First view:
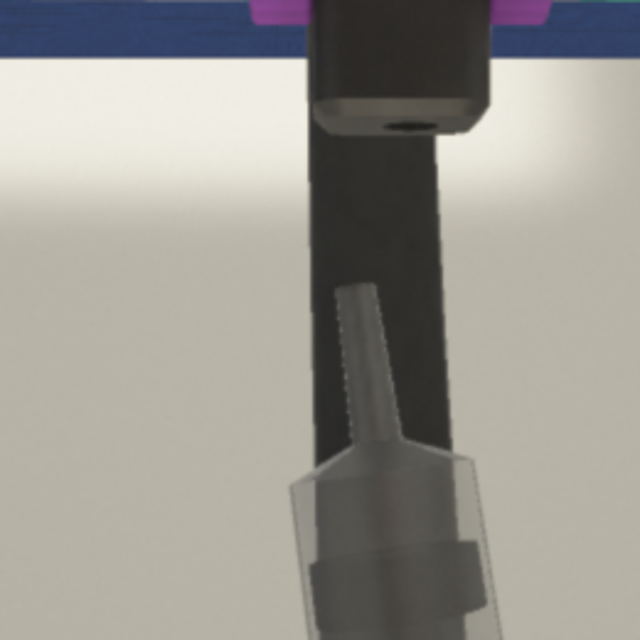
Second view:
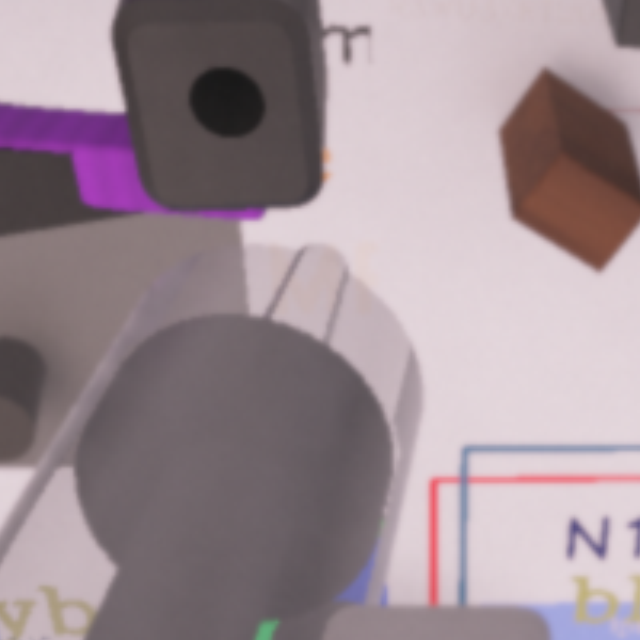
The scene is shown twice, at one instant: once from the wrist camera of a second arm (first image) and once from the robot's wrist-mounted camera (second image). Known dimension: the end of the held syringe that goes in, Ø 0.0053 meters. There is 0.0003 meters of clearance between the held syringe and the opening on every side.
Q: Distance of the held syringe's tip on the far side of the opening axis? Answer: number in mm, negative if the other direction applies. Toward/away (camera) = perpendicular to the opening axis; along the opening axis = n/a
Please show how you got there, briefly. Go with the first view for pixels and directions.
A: The first view: tip at (355, 287), opening at (410, 126)
The second view: tip at (320, 269), opening at (227, 103)
Let g be the gap along the axis, d the offset away from the first view's camera, and s the offset to the right in the first view
s ≈ -5.9 mm
In the first view it looks 17.2 mm out along the axis: 0.99 g + 0.16 d = 17.2
In the second view it looks 8.3 mm across the axis (right is positive): 0.96 d - 0.3 s = 8.3
Solving: g = 16.3 mm, d = 6.8 mm
=> 6.8

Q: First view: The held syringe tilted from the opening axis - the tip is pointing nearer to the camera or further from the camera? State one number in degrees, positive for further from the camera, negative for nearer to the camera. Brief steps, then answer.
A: If it were straight, the held syringe would be seen about 89° from end-on
It's seen about 82° from end-on
Its rear end leans 89 - 82 = 7° nearer to the camera, so its tip points further from the camera
=> 7

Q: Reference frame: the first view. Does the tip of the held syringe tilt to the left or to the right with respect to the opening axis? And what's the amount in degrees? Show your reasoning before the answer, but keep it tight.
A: Tip at (355, 287)
30 mm back along its center line: (396, 578)
If it were straight, that would be at (355, 575)
The difference has a component of 41.3 px to the right
At about 9.71 px/mm, that's 41.3 / 9.71 = 4.3 mm
Its rear end leans asin(4.3 / 30) = 8° that way, so its tip points to the left
=> 8° left

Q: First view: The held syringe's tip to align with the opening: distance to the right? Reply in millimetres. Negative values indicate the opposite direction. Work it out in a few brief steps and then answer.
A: Tip at (355, 287), opening at (410, 126)
Gap along the axis ≈ 16.4 mm
Pushed straight in, it lands at (355, 136)
Its miss has a component of 55.5 px to the left
Scale that way ≈ 9.4 px/mm
Offset = 55.5 / 9.4 = 5.9 mm
=> 5.9
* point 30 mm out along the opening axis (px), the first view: (412, 422)
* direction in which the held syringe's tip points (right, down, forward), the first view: [-0.14, -0.96, 0.24]
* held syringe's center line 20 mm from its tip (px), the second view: (272, 391)
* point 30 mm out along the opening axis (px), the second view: (199, 304)
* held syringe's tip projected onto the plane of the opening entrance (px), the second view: (324, 167)
